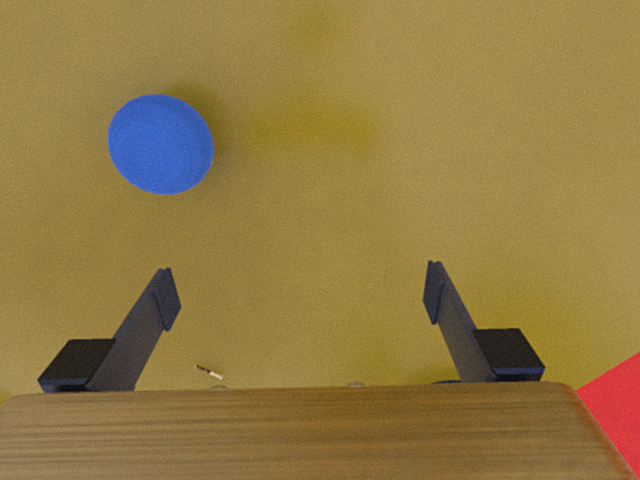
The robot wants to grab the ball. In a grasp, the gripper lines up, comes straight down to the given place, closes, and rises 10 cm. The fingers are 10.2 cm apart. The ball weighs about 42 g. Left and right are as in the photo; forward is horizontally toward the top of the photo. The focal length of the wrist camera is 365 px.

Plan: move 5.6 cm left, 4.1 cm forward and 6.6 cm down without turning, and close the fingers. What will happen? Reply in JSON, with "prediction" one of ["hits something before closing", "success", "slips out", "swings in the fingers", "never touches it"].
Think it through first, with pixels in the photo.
Open fingertips: [94, 145] and [293, 139]
Their height above the table: 3.2 cm
Way in: clear.
The fingers overlap it by 2.0 cm from their tips.
Width at the pads: 4.9 cm
Once gripped, the pads press on it about 10° from head-on.
Weight: about 42 g
Center of mass: [163, 146], 0.3 cm horizontally from the middle of where it's gripped
The pads can hold that.
Answer: {"prediction": "success"}

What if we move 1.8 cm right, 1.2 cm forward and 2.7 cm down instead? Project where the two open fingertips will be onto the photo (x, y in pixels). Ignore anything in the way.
[230, 230] and [453, 224]

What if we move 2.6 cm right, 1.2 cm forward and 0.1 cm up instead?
[236, 265] and [497, 258]
